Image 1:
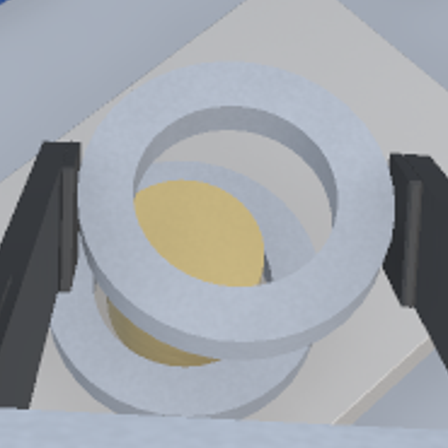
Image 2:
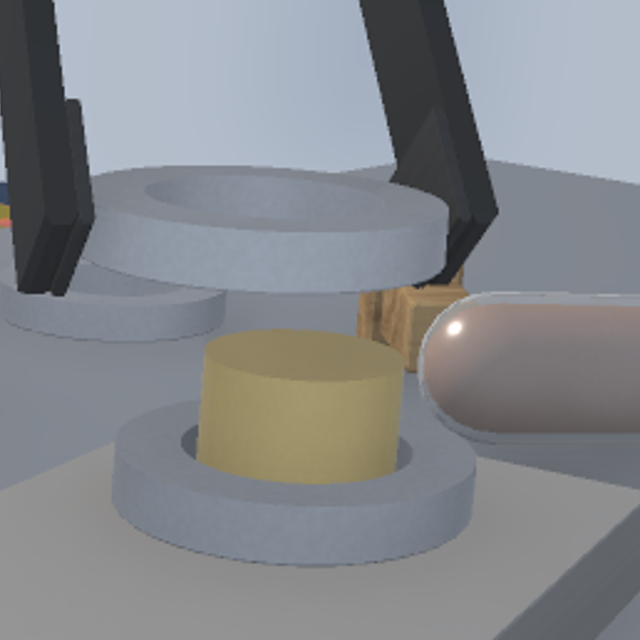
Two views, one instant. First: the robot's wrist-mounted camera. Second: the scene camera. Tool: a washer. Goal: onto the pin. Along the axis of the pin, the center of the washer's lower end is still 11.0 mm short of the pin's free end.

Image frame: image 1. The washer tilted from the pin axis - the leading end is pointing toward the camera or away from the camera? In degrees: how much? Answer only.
0 degrees
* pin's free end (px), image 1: (183,250)
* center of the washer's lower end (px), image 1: (231,215)
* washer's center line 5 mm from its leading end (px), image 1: (234,197)
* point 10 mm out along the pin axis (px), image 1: (185,216)
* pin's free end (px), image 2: (305,354)
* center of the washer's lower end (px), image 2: (261,253)
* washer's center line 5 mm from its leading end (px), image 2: (264,207)
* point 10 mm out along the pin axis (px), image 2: (313,262)
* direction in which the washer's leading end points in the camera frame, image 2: [-0.08, 0.99, 0.10]
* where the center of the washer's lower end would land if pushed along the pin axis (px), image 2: (253,355)
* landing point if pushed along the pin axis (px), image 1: (227,252)
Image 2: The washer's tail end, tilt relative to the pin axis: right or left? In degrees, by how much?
left, 1 degree
